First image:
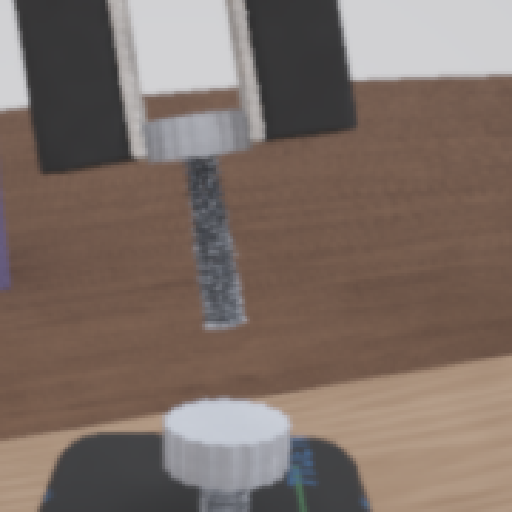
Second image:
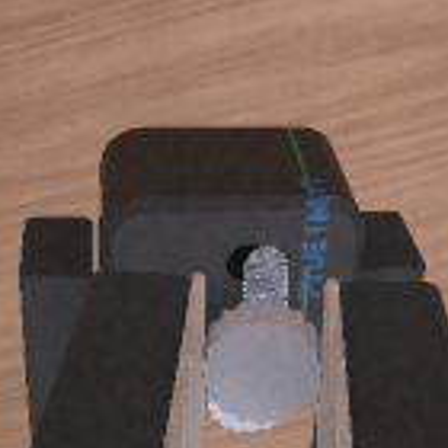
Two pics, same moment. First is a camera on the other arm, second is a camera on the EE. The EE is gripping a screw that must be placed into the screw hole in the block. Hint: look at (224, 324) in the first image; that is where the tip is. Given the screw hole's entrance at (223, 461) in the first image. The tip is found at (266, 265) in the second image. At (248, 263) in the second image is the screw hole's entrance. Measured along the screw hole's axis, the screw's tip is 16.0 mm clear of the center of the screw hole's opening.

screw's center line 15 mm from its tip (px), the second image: (264, 317)
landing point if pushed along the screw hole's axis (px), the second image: (251, 207)
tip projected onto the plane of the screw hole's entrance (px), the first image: (222, 432)
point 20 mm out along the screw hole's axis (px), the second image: (266, 339)
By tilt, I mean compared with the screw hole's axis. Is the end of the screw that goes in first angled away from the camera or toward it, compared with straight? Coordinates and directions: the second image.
away
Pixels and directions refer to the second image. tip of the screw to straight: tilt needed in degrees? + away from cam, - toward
-9°
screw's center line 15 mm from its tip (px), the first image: (209, 217)
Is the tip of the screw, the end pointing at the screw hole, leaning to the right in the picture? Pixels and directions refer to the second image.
Yes
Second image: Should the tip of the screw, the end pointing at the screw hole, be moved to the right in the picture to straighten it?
No
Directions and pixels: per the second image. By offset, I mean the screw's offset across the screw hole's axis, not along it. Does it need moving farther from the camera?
Yes.
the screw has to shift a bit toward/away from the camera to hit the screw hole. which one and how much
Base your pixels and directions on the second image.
away, 10 mm
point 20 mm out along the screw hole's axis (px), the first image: (227, 316)
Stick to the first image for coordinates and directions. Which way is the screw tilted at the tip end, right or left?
Right
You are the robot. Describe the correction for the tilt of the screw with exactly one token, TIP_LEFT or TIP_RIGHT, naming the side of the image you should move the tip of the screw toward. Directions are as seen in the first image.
TIP_LEFT
